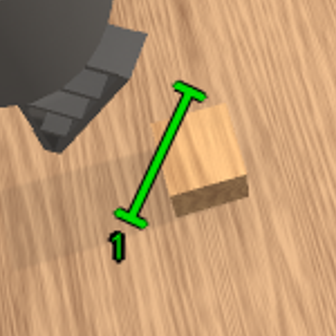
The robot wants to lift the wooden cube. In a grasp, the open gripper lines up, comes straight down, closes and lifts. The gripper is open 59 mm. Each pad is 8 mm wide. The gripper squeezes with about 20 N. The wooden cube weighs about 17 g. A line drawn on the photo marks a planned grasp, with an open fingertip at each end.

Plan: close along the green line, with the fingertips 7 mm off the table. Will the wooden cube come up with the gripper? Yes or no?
No
